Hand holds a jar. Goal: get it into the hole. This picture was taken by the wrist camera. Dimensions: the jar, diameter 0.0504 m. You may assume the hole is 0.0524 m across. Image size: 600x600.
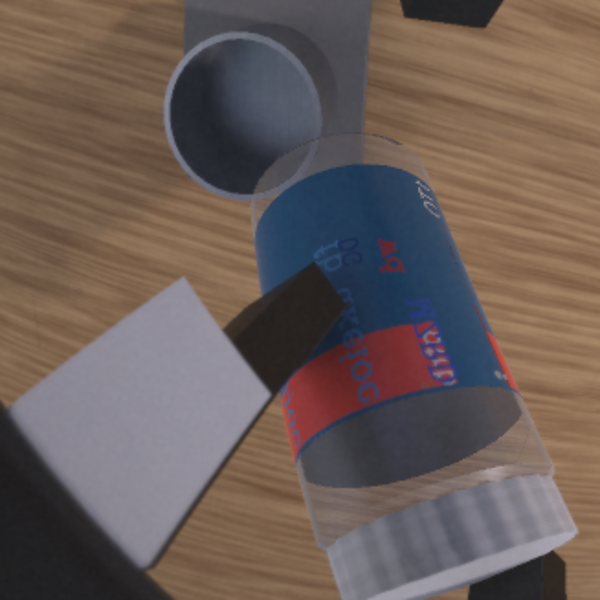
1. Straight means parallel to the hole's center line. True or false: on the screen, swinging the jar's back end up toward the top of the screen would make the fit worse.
False

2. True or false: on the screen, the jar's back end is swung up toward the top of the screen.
False

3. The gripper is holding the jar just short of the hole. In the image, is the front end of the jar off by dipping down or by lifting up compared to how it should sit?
up

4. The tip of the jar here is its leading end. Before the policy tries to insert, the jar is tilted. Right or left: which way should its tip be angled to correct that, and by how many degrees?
Right, 14 degrees

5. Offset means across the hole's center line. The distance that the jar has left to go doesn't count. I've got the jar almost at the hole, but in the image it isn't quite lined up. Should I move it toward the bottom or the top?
top

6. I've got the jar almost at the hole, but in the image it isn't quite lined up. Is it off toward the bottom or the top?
bottom

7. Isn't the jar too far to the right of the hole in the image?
Yes
